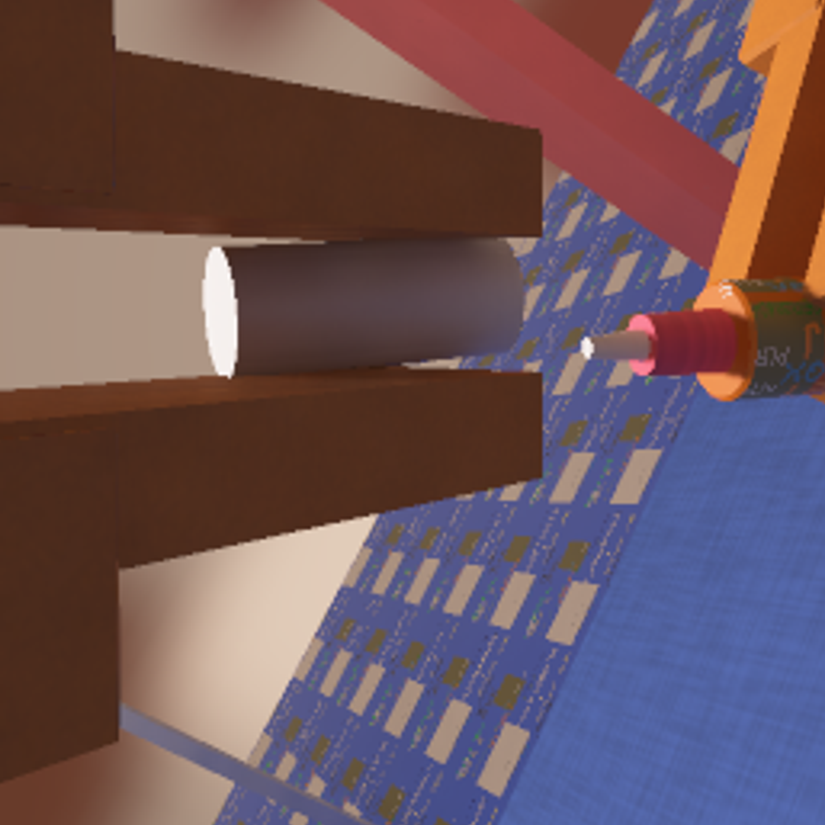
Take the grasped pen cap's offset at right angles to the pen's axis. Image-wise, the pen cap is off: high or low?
High
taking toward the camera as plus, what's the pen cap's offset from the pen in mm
+8 mm
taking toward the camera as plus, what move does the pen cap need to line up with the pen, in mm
-8 mm
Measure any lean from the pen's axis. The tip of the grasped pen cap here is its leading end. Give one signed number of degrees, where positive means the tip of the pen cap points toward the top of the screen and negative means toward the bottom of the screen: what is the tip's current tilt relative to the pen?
2
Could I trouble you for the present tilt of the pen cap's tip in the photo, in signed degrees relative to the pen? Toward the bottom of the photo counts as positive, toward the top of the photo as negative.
-2°
